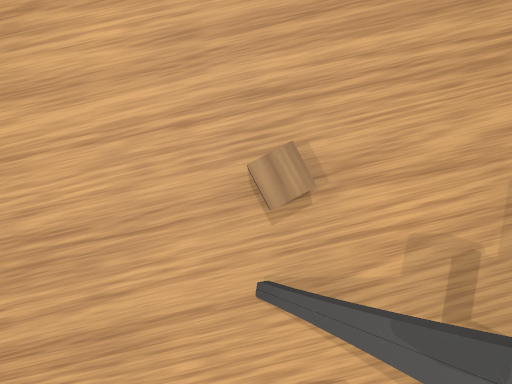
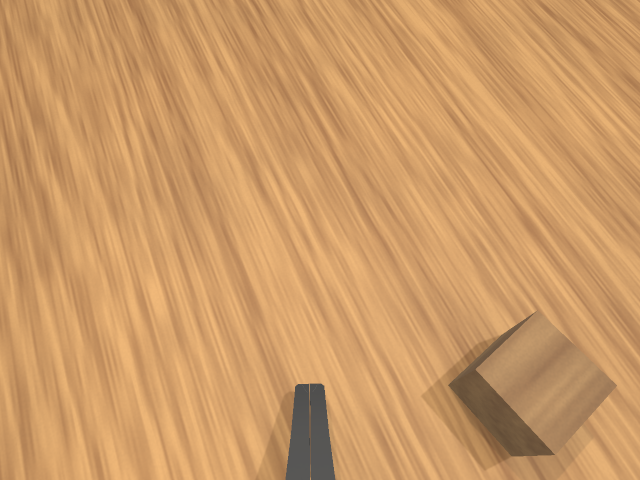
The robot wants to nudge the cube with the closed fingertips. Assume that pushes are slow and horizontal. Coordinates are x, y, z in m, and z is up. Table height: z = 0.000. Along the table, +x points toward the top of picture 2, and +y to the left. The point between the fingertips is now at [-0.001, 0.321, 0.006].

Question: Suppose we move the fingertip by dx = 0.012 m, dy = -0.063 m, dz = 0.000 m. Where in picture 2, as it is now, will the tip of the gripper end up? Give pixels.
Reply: [513, 350]

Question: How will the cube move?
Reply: It slides, and turns clockwise by about 35° (seen from above).
